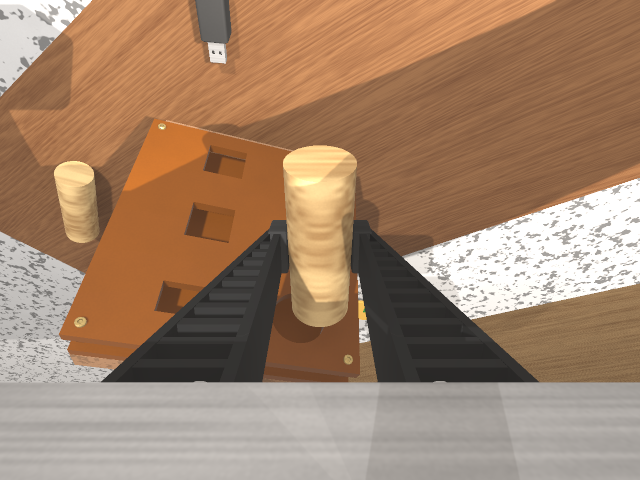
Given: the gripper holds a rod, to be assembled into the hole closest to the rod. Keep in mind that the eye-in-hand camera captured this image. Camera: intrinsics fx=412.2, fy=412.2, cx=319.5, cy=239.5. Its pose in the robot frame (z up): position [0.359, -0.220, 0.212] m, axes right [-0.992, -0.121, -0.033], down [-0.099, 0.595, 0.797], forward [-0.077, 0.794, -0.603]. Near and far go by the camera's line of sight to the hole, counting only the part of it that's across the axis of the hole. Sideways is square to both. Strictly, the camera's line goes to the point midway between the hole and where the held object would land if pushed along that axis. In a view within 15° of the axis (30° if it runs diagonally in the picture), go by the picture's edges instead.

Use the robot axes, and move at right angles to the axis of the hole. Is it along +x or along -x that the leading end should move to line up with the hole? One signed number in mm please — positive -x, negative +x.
-6
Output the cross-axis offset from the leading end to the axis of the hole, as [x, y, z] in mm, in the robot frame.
[6.3, -1.0, 1.4]
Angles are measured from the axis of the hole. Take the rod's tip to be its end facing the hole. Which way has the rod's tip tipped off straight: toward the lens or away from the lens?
Toward the lens, by 6.1°.
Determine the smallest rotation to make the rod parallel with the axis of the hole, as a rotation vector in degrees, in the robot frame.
[-13, 2, -16]
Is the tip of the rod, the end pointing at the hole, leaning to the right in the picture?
Yes
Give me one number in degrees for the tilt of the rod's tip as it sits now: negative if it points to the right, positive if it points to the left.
-20.1°
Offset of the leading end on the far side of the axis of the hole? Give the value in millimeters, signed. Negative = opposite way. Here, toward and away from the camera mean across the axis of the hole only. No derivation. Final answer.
4
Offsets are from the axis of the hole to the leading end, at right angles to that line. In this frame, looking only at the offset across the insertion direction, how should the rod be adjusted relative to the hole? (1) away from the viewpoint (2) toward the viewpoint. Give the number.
2
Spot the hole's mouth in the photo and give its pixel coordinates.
(298, 317)
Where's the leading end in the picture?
(320, 304)
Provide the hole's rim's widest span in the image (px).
54
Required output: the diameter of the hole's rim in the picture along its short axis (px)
48
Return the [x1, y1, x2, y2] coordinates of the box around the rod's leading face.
[292, 284, 347, 326]
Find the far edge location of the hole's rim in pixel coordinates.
(310, 297)
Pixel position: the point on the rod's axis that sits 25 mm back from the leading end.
(320, 261)
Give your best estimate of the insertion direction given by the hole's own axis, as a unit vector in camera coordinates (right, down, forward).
[-0.27, 0.57, 0.77]
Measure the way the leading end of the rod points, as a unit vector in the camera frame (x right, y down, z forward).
[0.00, 0.77, 0.64]
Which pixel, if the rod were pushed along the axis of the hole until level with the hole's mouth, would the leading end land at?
(312, 316)
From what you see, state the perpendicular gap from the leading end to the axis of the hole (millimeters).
7
